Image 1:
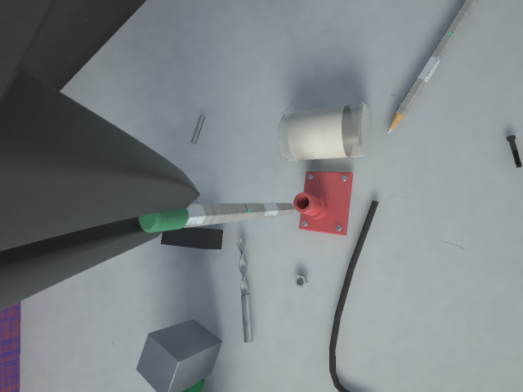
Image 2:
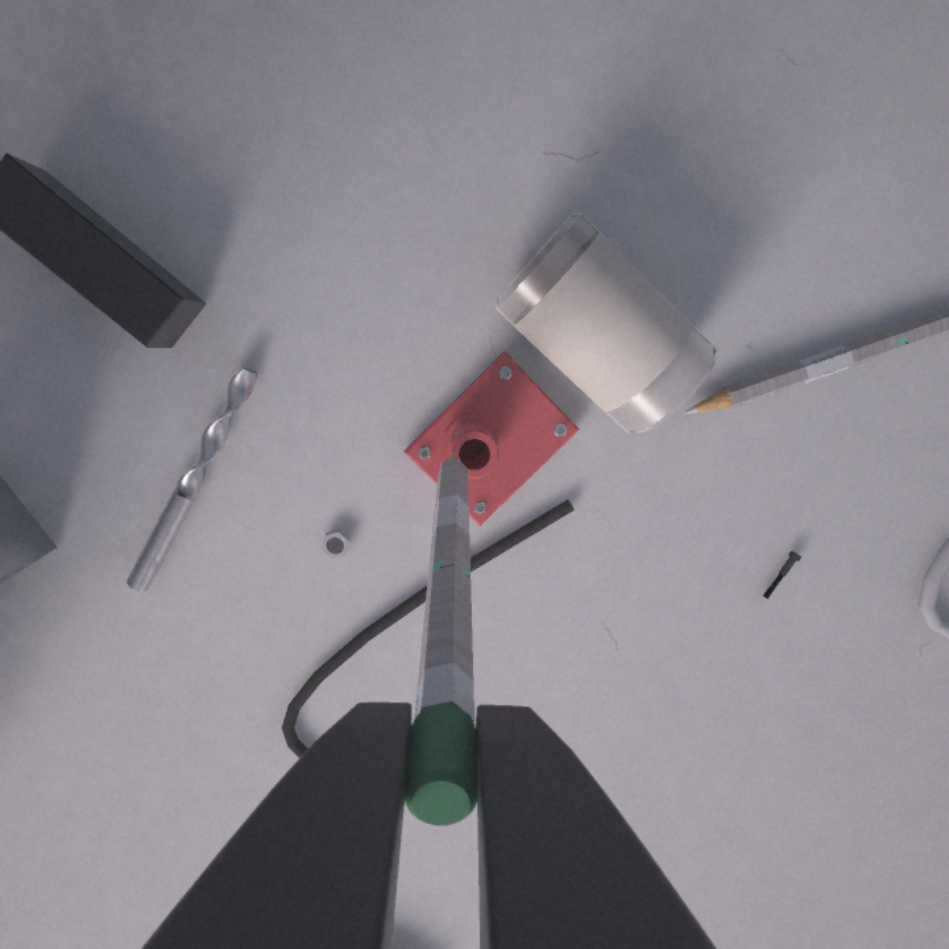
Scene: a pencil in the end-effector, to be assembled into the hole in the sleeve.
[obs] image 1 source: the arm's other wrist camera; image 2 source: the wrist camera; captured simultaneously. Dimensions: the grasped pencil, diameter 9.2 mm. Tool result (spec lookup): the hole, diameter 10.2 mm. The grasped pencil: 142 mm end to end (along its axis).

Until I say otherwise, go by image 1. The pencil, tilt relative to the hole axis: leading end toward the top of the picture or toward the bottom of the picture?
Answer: up

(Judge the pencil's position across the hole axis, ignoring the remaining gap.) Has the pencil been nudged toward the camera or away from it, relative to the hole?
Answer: Away from it

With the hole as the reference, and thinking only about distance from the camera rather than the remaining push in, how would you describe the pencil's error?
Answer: Further from the camera than the target

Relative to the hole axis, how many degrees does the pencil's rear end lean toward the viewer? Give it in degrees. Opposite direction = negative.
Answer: 7

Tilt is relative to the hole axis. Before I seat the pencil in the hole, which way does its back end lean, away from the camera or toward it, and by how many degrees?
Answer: Toward the camera, by 7 degrees.
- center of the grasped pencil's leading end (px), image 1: (296, 208)
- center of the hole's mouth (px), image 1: (302, 202)
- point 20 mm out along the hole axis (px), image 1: (292, 198)
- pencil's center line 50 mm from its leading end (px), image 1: (269, 209)
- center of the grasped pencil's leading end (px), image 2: (453, 455)
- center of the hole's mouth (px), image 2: (474, 454)
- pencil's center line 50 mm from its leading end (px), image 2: (451, 515)
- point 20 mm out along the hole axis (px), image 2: (478, 465)
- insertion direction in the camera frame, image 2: [-0.06, -0.18, 0.98]
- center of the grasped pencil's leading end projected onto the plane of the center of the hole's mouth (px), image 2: (453, 454)
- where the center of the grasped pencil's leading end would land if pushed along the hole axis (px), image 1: (296, 208)

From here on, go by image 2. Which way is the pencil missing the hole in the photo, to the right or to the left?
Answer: It's missing it to the left.

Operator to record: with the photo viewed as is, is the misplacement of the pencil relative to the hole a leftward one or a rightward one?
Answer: Leftward
